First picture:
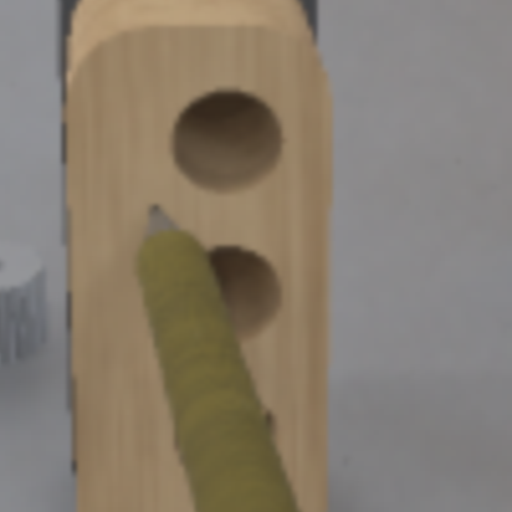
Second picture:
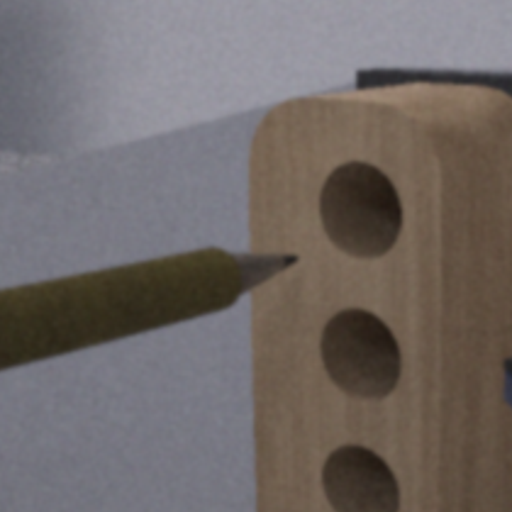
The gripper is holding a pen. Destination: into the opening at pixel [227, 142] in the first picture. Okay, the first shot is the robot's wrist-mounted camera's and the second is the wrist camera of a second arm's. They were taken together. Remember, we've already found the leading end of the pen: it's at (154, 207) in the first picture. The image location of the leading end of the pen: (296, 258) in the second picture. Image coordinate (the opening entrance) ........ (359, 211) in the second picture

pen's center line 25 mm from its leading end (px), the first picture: (177, 282)
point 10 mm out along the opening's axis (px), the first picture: (232, 171)
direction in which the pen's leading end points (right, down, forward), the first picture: [-0.07, -0.22, 0.97]
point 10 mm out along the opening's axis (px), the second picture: (317, 222)
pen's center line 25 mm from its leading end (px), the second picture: (189, 285)
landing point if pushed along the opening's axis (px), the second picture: (307, 255)
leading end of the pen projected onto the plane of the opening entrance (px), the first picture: (153, 199)

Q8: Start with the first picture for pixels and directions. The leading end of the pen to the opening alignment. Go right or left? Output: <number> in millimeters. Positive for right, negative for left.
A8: 10

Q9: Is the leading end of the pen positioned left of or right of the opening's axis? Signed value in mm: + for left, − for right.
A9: 10

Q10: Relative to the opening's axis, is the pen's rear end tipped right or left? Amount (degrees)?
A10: 5° right

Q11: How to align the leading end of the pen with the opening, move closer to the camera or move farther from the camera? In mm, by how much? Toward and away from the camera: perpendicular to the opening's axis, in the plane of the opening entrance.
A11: 7 mm closer

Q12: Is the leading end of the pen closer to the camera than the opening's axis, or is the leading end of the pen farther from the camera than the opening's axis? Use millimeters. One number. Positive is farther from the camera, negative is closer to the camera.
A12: 7

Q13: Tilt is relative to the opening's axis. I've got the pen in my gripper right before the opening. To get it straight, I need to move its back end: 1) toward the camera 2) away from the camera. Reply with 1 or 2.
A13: 2

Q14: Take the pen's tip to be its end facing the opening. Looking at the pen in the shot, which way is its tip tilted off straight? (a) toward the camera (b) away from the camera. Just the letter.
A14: b

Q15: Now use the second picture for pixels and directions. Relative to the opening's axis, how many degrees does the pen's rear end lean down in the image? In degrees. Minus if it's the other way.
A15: -1

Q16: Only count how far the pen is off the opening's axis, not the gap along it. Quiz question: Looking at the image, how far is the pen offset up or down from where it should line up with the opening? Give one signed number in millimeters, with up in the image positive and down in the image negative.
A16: -4 mm

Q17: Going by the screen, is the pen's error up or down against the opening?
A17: The error is down on the screen.
